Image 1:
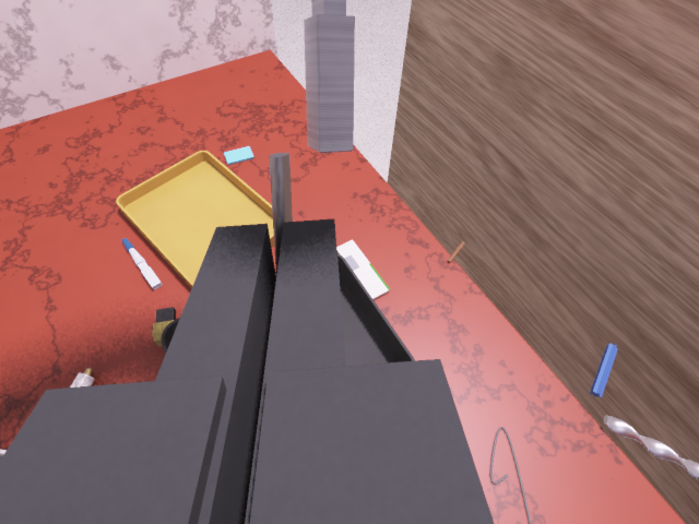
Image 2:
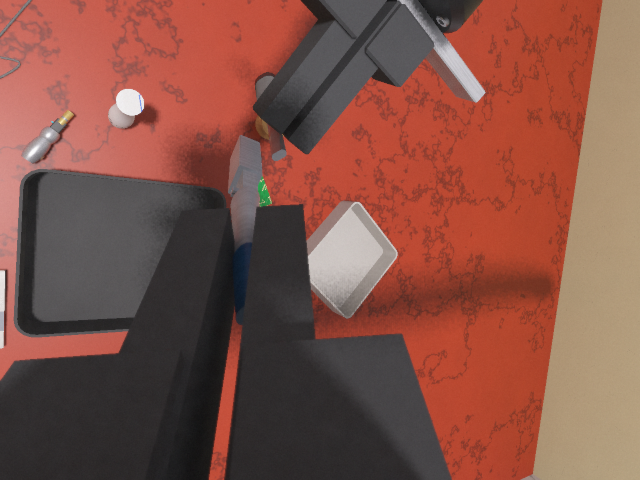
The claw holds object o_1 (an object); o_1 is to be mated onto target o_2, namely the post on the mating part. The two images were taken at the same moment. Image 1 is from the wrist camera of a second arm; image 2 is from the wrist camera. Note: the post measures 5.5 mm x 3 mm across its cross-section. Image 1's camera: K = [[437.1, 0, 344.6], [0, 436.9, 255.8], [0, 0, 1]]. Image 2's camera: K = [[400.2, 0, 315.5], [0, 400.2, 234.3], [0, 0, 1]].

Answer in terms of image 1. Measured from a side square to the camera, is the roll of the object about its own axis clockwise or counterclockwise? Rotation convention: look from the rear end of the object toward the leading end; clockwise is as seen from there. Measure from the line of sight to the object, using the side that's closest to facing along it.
counterclockwise
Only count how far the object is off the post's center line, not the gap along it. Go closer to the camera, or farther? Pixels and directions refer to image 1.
Closer.
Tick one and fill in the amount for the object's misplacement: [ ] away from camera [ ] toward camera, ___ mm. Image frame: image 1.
Away from camera, 6 mm
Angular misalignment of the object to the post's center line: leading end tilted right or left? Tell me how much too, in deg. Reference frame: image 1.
0 degrees
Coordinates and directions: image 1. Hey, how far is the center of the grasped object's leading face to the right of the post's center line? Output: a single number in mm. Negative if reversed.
10
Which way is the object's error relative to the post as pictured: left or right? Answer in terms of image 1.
Right
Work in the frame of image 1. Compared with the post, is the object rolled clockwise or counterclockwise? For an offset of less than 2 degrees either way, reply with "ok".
counterclockwise
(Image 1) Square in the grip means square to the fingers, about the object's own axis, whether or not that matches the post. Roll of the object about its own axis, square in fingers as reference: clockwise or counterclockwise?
clockwise
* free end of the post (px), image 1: (279, 154)
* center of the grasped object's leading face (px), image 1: (329, 149)
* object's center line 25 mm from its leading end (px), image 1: (328, 14)
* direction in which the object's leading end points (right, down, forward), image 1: [0.00, 0.93, 0.38]
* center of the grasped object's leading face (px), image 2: (245, 151)
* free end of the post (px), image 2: (279, 155)
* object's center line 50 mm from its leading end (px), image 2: (245, 232)
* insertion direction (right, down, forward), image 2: [-0.15, -0.56, 0.82]
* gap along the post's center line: 0 mm
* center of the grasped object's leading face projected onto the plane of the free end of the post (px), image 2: (245, 150)
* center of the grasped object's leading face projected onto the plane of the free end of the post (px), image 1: (329, 149)
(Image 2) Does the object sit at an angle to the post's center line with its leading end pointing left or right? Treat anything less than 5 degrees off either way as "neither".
neither
